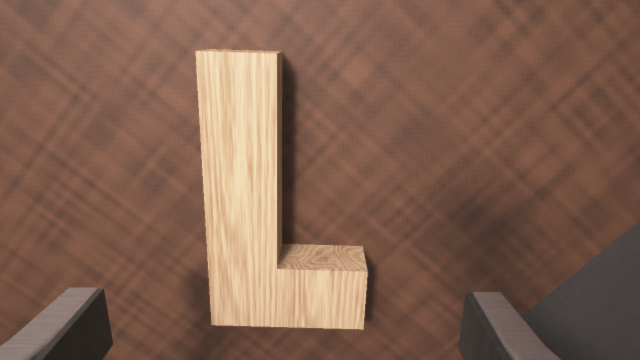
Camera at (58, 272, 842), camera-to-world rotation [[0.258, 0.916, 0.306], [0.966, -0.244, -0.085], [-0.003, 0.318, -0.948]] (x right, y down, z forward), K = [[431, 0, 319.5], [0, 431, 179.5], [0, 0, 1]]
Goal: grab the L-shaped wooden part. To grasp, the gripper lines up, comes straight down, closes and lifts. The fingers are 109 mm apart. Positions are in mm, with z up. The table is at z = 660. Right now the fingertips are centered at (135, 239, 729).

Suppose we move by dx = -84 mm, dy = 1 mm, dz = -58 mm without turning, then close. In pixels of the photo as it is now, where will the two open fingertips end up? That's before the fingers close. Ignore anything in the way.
(93, 37) and (382, 40)

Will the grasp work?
Yes.

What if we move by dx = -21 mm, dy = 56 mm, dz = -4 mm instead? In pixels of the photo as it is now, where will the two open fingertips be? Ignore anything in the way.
(264, 205) and (636, 209)

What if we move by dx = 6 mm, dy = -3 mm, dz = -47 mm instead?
(160, 260) and (420, 263)

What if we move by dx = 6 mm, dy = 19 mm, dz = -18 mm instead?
(190, 285) and (501, 289)

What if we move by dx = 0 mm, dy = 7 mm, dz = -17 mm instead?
(149, 282) and (465, 285)

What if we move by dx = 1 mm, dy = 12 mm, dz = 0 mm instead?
(146, 311) and (500, 315)

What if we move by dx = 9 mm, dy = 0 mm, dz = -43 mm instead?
(167, 269) and (432, 272)
